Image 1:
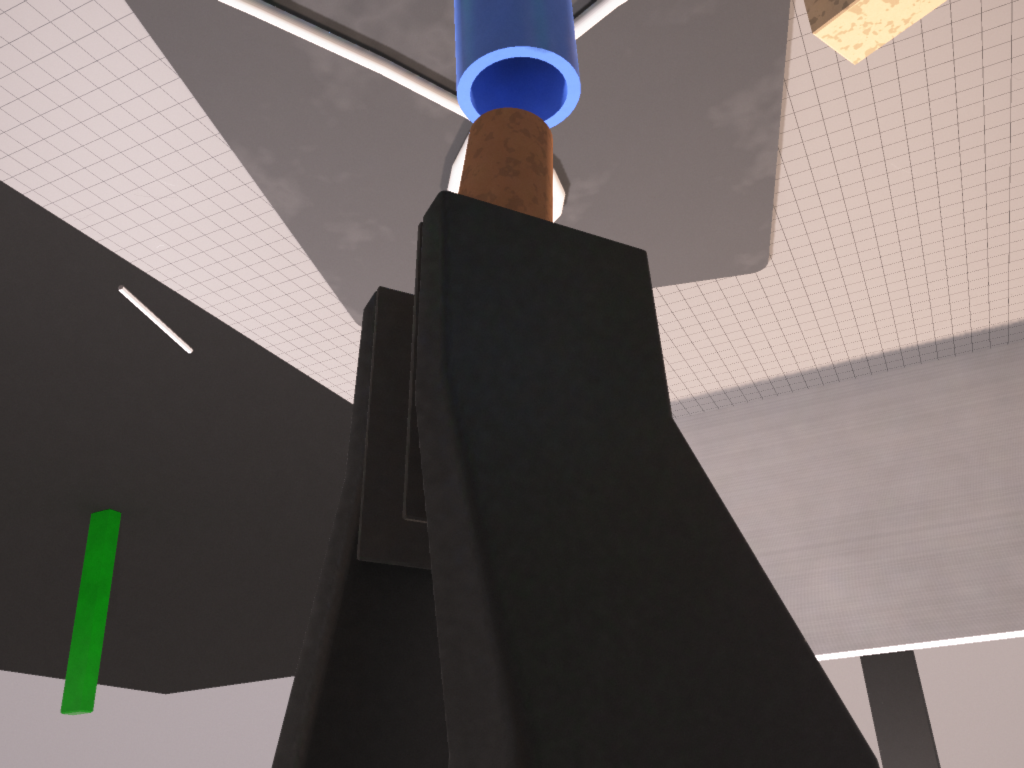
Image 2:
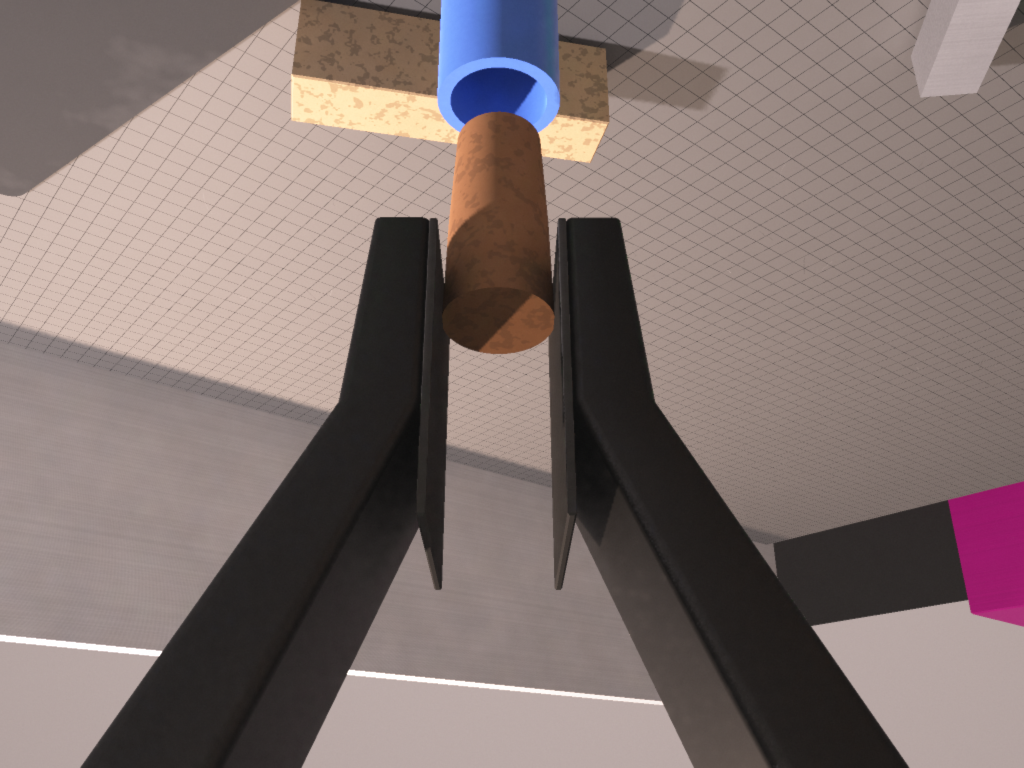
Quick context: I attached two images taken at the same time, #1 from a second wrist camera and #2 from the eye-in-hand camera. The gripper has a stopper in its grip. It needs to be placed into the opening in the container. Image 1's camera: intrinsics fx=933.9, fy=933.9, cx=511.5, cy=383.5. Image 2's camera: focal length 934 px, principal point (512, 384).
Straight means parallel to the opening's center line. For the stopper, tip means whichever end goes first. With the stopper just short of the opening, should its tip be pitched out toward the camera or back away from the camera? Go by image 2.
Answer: Out toward the camera

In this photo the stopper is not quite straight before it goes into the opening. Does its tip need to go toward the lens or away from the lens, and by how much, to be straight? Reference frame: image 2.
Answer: Toward the lens, 7.5°

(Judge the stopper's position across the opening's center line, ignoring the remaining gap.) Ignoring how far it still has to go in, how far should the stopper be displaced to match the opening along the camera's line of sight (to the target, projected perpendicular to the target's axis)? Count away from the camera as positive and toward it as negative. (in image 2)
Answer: +1.6 mm

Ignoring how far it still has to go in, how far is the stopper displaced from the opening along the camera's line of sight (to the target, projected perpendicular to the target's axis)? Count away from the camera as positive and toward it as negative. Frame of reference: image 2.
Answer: -1.6 mm
